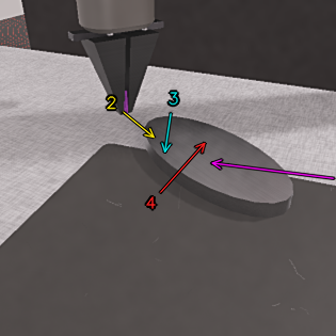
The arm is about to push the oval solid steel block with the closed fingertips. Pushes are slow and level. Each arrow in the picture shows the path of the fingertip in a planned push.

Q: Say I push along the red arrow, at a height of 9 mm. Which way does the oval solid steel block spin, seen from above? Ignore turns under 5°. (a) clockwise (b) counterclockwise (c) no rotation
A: a
